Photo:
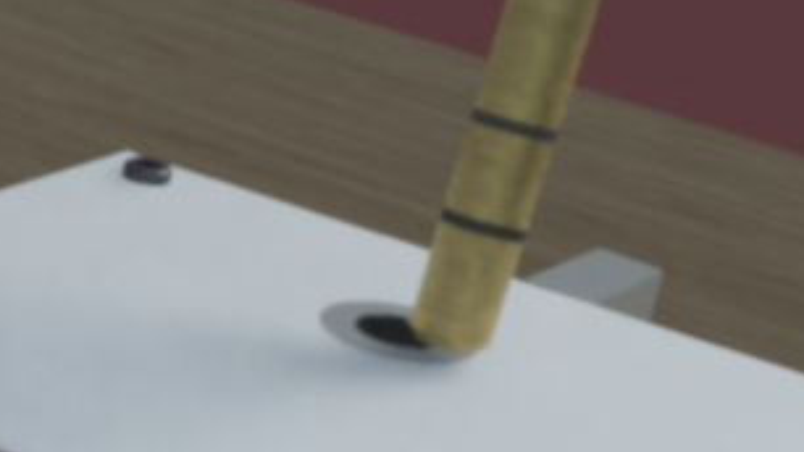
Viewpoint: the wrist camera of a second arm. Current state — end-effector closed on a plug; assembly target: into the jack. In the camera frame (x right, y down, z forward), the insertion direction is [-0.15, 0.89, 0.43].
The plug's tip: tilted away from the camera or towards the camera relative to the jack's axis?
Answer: Towards
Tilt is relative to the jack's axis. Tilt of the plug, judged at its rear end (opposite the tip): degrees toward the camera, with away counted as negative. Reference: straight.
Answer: -10.6°
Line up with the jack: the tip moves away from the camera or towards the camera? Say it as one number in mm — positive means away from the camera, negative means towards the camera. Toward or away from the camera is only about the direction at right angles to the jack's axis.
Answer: 4.7
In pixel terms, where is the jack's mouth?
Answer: (398, 331)
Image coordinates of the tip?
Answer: (445, 345)
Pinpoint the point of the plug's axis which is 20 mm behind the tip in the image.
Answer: (526, 84)
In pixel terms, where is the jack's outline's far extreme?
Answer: (402, 316)
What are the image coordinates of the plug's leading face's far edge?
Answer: (446, 340)
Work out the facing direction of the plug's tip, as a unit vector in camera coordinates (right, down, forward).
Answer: [-0.25, 0.93, 0.27]
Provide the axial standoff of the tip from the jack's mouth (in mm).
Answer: 1.4 mm
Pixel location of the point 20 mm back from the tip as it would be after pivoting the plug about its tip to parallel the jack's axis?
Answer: (506, 86)
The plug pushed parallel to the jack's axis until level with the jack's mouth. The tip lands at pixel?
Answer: (441, 362)
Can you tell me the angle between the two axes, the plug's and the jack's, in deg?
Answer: 11.4 degrees
